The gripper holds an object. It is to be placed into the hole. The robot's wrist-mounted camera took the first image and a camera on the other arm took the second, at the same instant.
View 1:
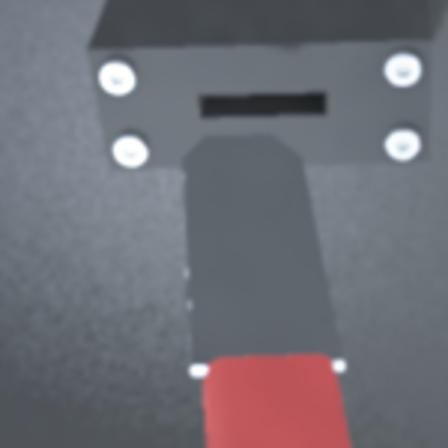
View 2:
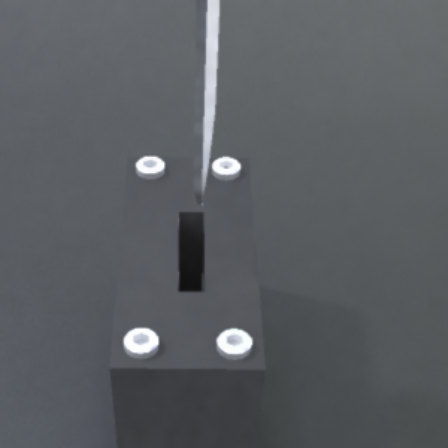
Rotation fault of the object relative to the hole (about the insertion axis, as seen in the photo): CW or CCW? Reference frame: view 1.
CW

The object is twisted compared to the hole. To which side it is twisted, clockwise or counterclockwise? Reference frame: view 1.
Clockwise

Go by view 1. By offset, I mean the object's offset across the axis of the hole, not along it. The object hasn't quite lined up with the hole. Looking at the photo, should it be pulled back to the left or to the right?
It should be pulled back to the right.

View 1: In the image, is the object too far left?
Yes

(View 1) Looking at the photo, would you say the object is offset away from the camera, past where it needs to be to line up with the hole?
No

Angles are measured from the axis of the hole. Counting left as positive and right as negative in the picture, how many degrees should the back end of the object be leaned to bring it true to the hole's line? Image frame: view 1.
9°

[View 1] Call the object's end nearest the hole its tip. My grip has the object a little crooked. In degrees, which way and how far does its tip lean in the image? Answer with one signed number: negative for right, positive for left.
9°
